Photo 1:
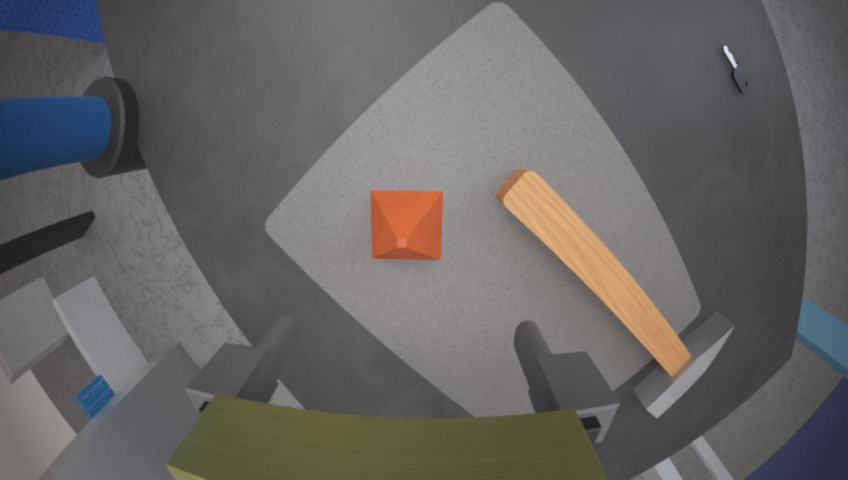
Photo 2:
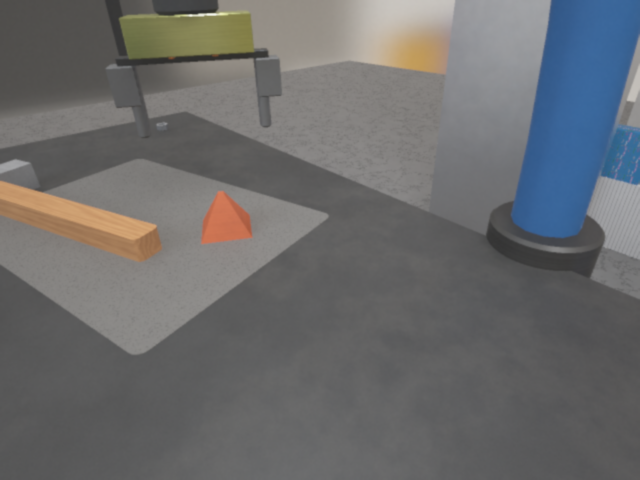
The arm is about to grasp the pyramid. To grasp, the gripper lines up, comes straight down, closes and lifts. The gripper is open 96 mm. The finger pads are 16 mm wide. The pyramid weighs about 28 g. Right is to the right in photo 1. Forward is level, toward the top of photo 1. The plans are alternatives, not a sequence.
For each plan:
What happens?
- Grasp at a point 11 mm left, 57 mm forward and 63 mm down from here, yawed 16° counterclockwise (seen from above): The fingers miss it, and close on air.
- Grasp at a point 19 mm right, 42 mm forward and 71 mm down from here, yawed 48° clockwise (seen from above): The fingers miss it, and close on air.
